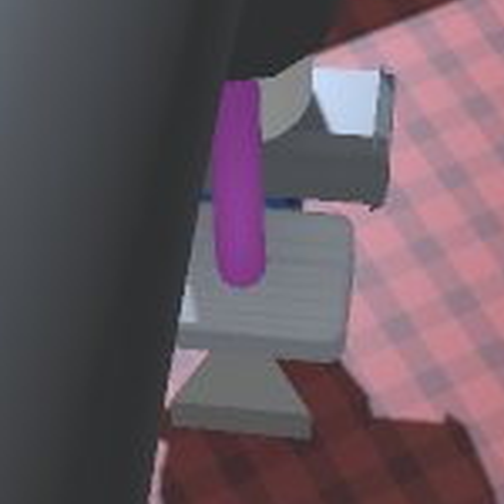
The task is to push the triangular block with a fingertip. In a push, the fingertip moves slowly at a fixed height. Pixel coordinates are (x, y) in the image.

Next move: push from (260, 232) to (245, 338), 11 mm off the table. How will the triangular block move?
It slides along with almost no turn.
